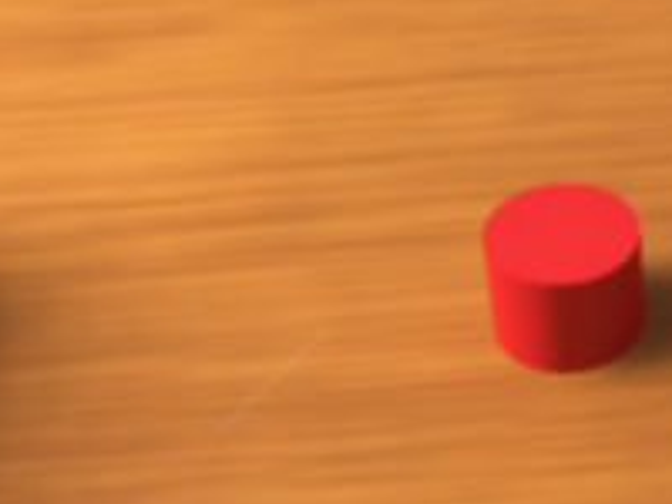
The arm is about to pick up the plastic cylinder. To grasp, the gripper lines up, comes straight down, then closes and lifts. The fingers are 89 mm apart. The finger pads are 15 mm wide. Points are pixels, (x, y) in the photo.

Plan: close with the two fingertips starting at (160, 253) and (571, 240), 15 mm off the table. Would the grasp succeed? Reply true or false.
false
